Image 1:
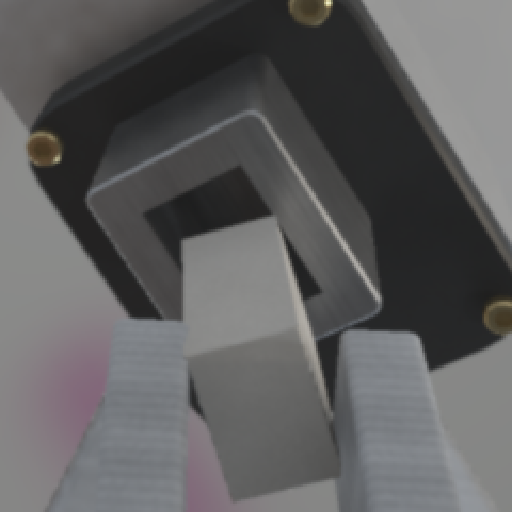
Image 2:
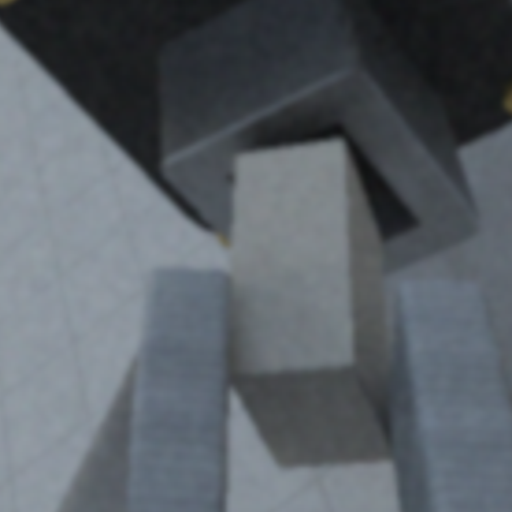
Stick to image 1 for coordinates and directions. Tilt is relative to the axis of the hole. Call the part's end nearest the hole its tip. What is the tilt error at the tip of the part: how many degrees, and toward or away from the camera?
5° away from the camera

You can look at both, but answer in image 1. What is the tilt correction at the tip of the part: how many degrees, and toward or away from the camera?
5° toward the camera

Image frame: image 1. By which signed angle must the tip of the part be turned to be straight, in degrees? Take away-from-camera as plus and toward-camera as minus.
-5°

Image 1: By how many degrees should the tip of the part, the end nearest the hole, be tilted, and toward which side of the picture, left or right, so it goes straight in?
6° to the right

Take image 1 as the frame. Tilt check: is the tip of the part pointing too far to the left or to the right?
left

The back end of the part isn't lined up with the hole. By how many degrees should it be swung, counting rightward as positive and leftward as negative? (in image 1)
-6°

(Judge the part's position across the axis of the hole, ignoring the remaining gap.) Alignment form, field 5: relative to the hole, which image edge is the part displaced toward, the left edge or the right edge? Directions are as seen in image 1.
Right edge

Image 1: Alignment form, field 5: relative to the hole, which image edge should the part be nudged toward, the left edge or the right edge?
Left edge

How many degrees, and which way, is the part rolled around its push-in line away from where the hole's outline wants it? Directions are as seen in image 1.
15° clockwise.

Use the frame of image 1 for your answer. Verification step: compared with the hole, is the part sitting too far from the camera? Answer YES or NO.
YES

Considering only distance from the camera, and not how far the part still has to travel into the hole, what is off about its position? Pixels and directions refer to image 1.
It is too far from the camera

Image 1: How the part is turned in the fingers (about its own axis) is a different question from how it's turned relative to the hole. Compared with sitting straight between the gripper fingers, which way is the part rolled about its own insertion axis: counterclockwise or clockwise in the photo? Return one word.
counterclockwise

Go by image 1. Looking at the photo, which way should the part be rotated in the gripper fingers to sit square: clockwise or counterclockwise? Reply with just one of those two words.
clockwise

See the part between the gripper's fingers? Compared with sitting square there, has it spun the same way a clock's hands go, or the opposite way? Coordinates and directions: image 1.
It has spun the opposite way to a clock's hands, by 18°.
